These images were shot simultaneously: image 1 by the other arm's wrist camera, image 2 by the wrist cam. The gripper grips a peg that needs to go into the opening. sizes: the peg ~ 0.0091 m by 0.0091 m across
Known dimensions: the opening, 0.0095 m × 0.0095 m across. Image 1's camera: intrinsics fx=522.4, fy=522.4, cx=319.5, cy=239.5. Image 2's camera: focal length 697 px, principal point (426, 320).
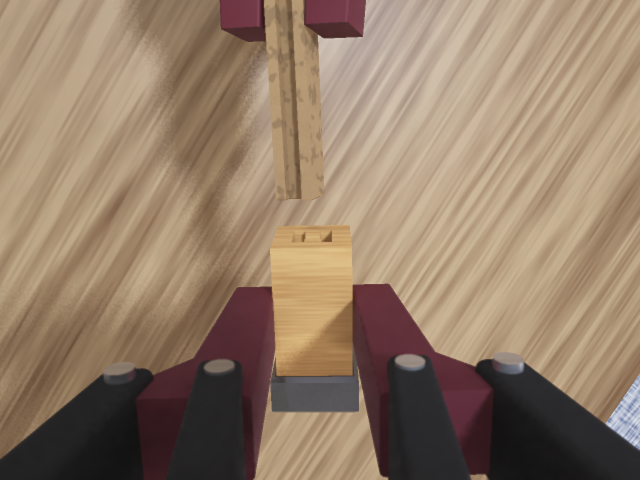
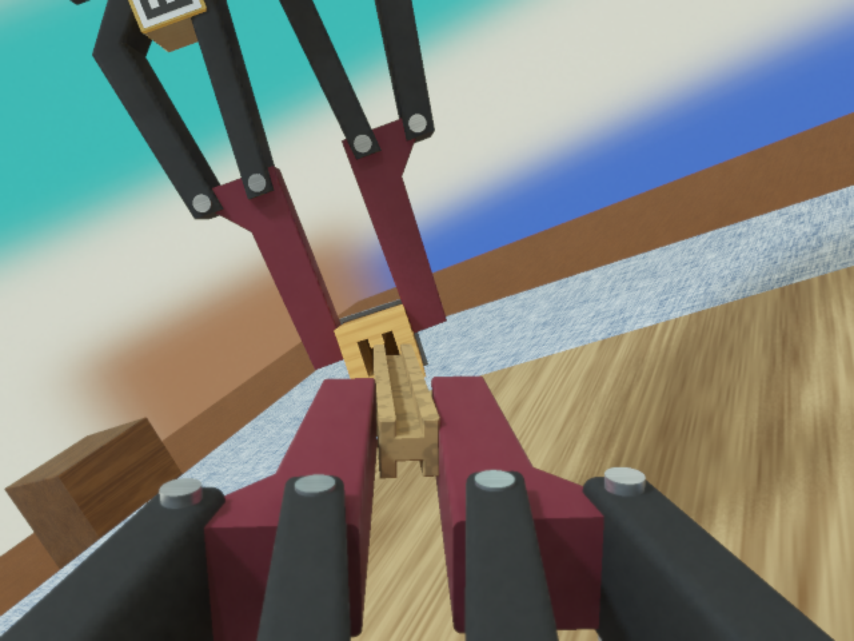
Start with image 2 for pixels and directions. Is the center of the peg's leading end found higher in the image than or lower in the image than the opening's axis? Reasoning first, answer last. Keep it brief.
Tip at (392, 362), opening at (380, 353)
Gap along the axis ≈ 9.1 mm
Pushed straight in, it lands at (393, 358)
Its miss has a component of 4.9 px down in the image
Scale that way ≈ 3.91 px/mm
Offset = 4.9 / 3.91 = 1.3 mm
So: lower
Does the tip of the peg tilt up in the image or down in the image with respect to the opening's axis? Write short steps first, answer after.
Tip at (392, 362)
50 mm back along its center line: (404, 420)
If it were straight, that would be at (388, 396)
The difference has a component of 24.5 px down in the image
At about 5.8 px/mm, that's 24.5 / 5.8 = 4.2 mm
Its tail end leans asin(4.2 / 50) = 5° that way, so its tip points up in the image
So: up
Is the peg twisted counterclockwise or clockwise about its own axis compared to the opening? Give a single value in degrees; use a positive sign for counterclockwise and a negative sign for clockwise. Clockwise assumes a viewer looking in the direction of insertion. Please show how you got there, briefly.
Across its tip, its midline runs from (373, 363) to (411, 362)
Matched to the opening, that would run from (374, 368) to (410, 356)
So it's rolled about 17° clockwise
So: -17
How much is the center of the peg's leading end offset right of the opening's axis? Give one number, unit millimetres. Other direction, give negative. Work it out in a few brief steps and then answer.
Tip at (392, 362), opening at (380, 353)
Gap along the axis ≈ 9.1 mm
Pushed straight in, it lands at (393, 358)
Its miss has a component of 12.7 px right
Scale that way ≈ 3.93 px/mm
Offset = 12.7 / 3.93 = 3.2 mm
So: 3.2
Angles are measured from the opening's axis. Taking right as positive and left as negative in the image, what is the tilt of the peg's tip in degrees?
-3°
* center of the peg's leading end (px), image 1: (300, 197)
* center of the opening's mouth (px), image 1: (312, 236)
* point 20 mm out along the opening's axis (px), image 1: (310, 153)
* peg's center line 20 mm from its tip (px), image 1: (296, 112)
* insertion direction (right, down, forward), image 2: [-0.04, -0.06, 1.00]
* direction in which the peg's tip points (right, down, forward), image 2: [-0.09, -0.14, 0.99]
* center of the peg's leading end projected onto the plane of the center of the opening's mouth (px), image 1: (301, 233)
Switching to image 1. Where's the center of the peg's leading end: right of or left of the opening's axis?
left
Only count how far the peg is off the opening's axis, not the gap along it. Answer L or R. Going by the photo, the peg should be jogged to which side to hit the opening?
R
